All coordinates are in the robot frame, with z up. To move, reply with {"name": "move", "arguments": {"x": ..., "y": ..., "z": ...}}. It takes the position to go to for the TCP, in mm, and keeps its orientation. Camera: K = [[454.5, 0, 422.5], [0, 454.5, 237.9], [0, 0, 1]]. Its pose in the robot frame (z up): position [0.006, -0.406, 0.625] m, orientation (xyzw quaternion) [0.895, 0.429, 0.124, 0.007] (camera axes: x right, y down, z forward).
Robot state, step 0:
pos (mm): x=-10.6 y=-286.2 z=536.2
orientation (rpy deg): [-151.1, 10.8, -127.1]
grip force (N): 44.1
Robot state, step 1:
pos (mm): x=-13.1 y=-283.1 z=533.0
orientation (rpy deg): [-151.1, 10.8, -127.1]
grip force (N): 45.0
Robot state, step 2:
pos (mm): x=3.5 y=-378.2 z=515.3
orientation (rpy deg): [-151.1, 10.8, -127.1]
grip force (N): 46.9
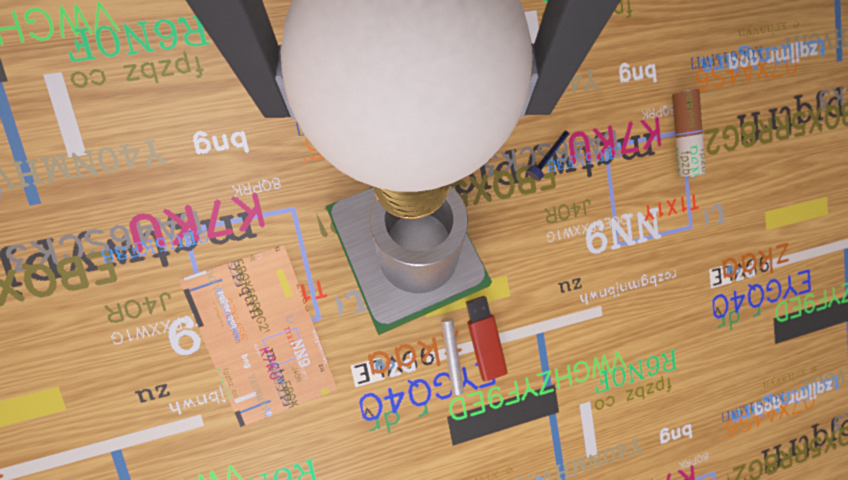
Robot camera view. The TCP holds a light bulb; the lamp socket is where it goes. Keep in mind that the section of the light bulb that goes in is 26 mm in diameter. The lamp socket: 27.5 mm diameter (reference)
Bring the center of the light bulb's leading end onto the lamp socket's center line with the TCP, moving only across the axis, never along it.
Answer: {"name": "move", "arguments": {"x": 4.5, "y": -375.5, "z": 515.4}}

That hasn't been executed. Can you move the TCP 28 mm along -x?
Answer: {"name": "move", "arguments": {"x": -24.5, "y": -378.2, "z": 515.3}}

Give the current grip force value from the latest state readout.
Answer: 46.9 N
